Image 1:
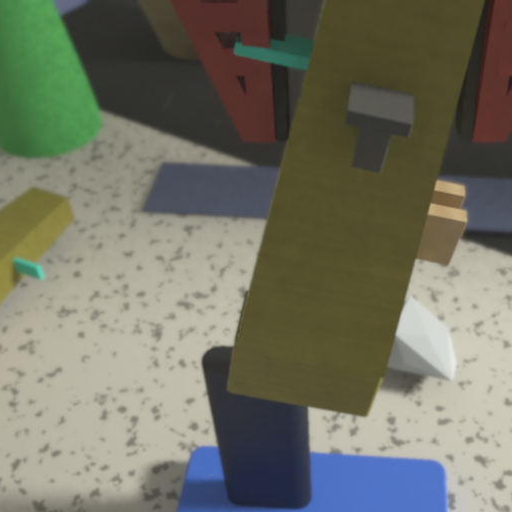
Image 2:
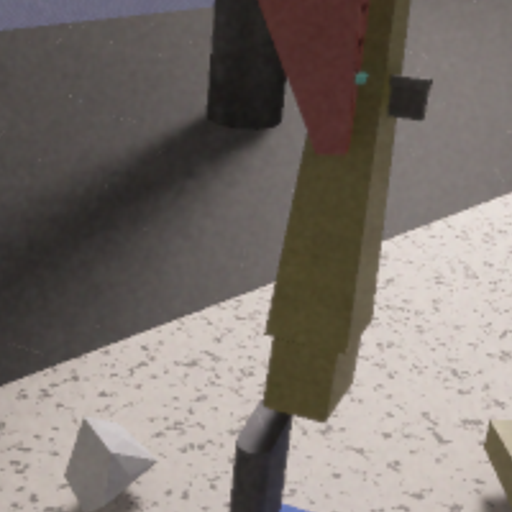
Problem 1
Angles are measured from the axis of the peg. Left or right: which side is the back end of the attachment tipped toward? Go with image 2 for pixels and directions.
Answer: Right

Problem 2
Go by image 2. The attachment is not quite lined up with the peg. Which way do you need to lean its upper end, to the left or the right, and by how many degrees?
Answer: To the left, 2°

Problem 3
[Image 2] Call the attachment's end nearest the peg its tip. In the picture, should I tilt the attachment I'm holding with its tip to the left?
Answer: No

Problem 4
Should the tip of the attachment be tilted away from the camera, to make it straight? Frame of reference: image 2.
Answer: Yes

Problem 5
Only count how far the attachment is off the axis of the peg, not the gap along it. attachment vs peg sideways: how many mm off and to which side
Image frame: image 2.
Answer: 7.2 mm, right

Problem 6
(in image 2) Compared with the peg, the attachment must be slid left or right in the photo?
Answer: Left

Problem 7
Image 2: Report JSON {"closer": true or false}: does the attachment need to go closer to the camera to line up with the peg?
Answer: {"closer": true}

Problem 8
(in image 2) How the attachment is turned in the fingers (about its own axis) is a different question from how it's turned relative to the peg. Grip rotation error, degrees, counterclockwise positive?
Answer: -5°

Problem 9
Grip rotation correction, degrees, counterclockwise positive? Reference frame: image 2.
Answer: +5°

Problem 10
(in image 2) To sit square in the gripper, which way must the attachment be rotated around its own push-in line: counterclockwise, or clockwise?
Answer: It must be rotated counterclockwise, by 5 degrees.
